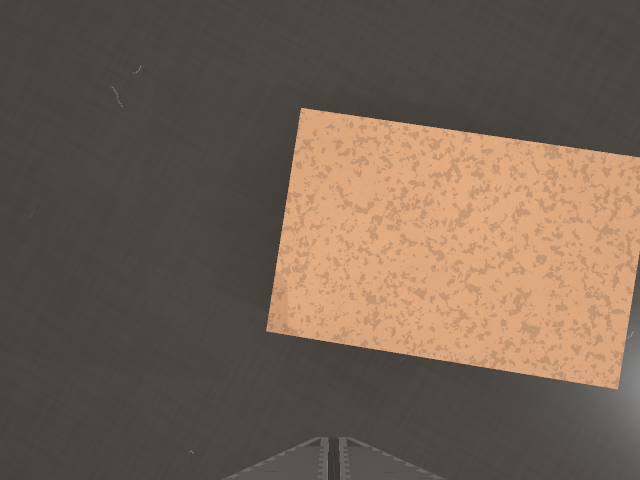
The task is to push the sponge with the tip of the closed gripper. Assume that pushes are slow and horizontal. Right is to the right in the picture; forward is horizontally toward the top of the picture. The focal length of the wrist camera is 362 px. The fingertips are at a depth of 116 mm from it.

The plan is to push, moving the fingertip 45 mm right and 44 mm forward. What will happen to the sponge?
It slides, and turns counterclockwise by about 15° (seen from above).

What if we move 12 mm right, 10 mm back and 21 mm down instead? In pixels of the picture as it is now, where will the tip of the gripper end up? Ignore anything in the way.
(364, 442)

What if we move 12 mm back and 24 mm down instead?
(333, 441)

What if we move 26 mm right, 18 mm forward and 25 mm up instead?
(439, 433)

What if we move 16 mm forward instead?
(333, 397)
